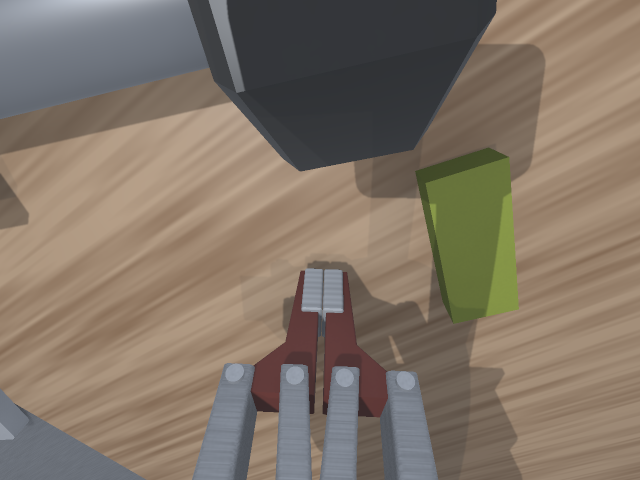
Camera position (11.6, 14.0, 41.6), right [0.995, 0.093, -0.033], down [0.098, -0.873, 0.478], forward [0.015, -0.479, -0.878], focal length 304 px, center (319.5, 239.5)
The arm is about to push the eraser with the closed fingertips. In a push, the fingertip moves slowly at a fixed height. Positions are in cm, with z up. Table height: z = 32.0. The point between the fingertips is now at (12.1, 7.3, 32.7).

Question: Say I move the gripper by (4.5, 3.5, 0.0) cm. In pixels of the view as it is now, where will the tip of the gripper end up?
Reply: (478, 206)

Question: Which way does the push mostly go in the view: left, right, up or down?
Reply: right

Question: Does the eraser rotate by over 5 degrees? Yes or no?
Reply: Yes
